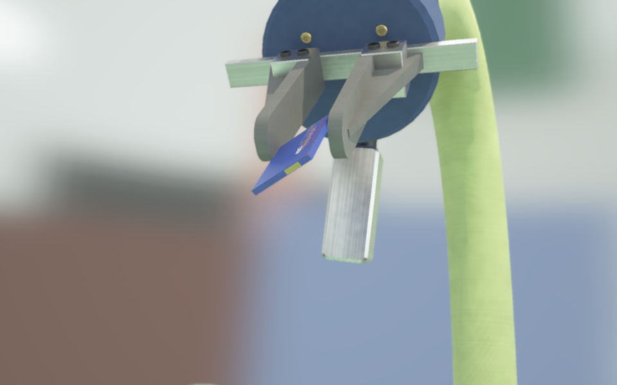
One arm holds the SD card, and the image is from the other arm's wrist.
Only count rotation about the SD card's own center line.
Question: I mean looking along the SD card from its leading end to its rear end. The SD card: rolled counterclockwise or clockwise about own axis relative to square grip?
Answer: Counterclockwise
